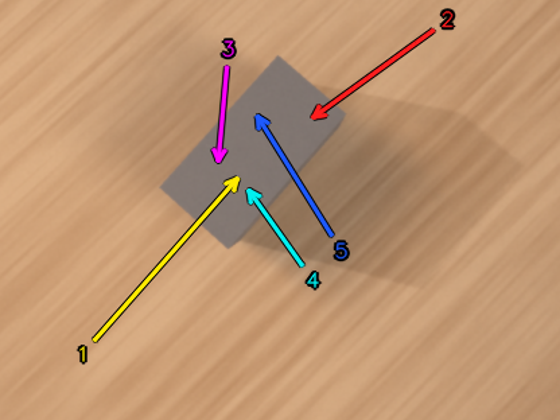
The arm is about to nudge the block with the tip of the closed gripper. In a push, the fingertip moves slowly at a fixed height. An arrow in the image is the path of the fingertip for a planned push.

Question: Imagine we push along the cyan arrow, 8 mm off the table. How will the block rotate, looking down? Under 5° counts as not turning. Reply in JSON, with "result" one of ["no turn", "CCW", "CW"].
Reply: {"result": "CW"}
